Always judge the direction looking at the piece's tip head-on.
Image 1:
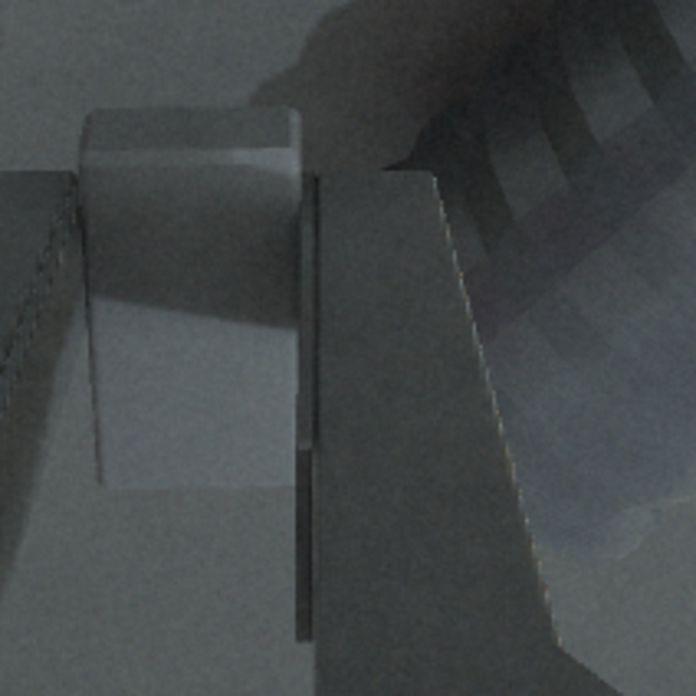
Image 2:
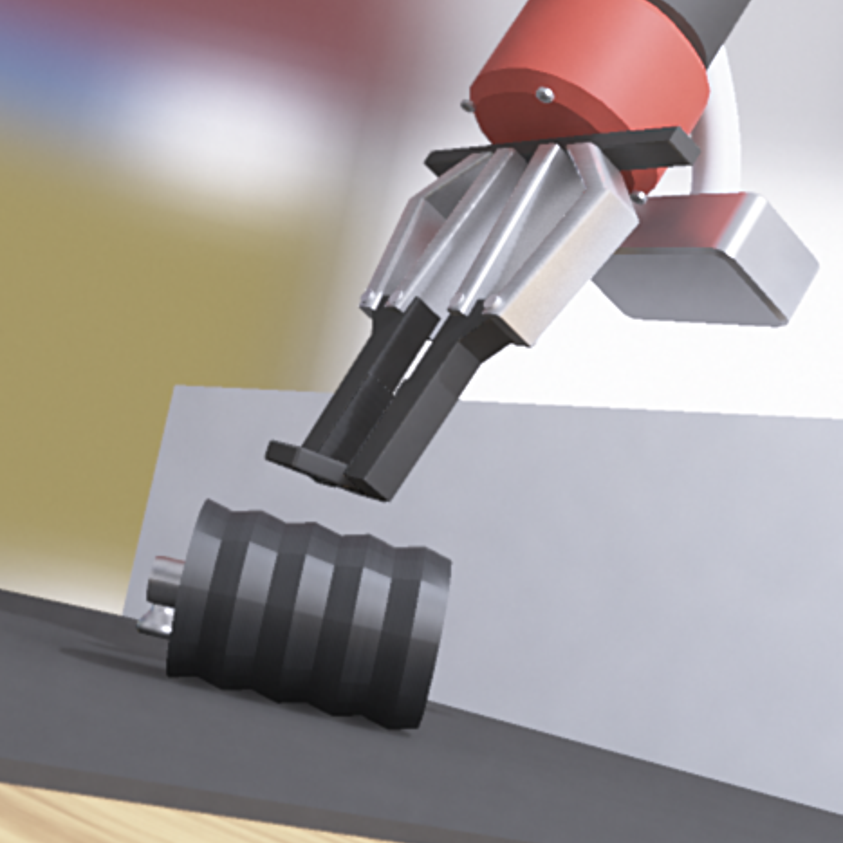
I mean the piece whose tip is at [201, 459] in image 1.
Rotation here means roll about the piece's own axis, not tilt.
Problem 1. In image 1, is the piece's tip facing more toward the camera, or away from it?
Away
